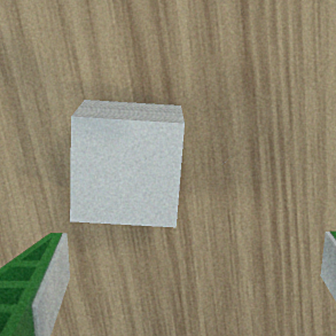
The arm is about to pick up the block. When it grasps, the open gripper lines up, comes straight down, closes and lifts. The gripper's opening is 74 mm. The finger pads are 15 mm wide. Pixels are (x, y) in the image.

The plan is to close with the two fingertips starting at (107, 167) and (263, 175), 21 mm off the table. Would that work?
No.
